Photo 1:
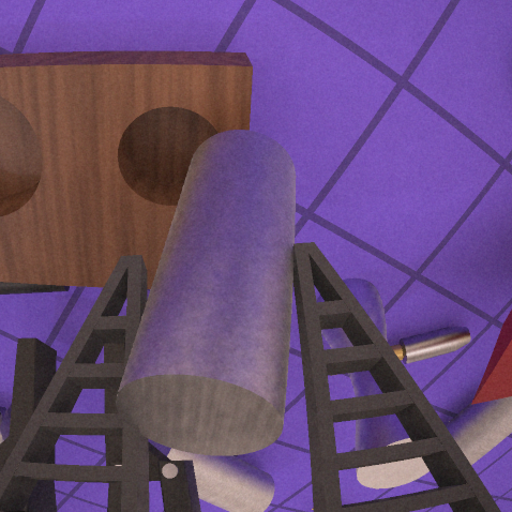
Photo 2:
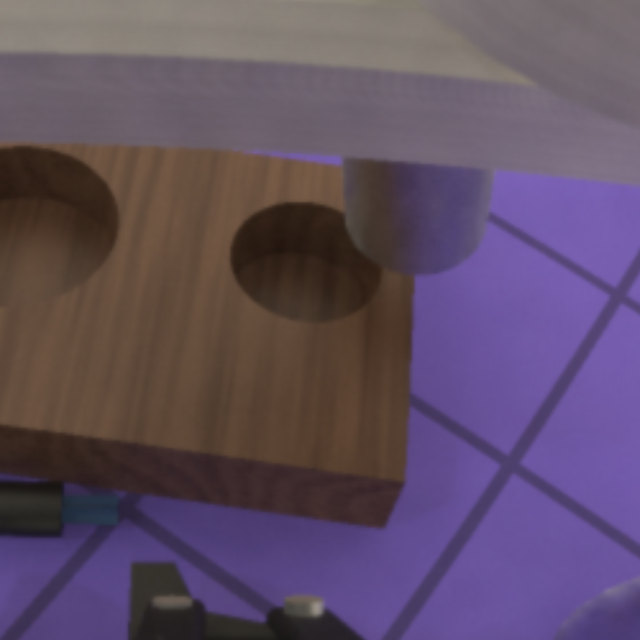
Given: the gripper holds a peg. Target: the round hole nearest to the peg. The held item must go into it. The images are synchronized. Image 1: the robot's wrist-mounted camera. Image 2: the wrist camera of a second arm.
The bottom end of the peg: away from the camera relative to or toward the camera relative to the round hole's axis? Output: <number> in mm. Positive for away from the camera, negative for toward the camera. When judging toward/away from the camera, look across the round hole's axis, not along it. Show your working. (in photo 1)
Photo 1: tip at (242, 176), round hole at (170, 158)
Photo 2: tip at (416, 212), round hole at (306, 259)
Let g be the gap along the axis, d the offset away from photo 1's camera, and s the offset to the right in photo 1
s ≈ 16.9 mm
In photo 1 it looks 2.3 mm out along the axis: 0.39 g + 0.91 d - 0.15 s = 2.3
In photo 2 it looks 11.7 mm out along the axis: 0.63 g - 0.77 d + 0.12 s = 11.7
Solving: g = 14.3 mm, d = -0.8 mm
Answer: -0.8

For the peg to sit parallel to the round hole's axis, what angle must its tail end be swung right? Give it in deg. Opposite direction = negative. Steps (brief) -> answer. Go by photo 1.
Tip at (242, 176)
50 mm back along its center line: (210, 360)
If it were straight, that would be at (270, 322)
The difference has a component of 58.8 px left
At about 6.71 px/mm, that's 58.8 / 6.71 = 8.8 mm
Its tail end leans asin(8.8 / 50) = 10° that way, so its tip points right
Answer: 10

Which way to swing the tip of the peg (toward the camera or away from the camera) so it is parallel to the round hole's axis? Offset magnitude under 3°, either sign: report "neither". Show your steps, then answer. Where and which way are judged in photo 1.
If it were straight, the peg would be seen about 25° from end-on
It's seen about 35° from end-on
Its tail end leans 35 - 25 = 10° away from the camera, so its tip points toward the camera
Answer: Away

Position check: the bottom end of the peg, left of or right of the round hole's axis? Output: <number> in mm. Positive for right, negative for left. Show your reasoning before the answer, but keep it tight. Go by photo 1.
Tip at (242, 176), round hole at (170, 158)
Gap along the axis ≈ 14.5 mm
Pushed straight in, it lands at (237, 152)
Its miss has a component of 66.8 px right
Scale that way ≈ 3.96 px/mm
Offset = 66.8 / 3.96 = 16.9 mm
Answer: 16.9
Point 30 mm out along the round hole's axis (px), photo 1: (164, 215)
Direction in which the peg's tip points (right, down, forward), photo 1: [0.21, -0.60, 0.77]
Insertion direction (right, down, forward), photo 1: [0.05, -0.45, 0.89]
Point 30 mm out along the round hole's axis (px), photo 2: (329, 141)
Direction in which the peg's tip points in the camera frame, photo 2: [0.18, 0.30, 0.94]
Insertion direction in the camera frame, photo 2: [0.00, 0.45, 0.89]
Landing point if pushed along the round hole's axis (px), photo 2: (400, 265)

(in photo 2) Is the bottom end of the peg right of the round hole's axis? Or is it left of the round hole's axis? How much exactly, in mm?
Right, 16.3 mm

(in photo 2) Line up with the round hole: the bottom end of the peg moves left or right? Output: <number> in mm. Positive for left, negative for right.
16.3
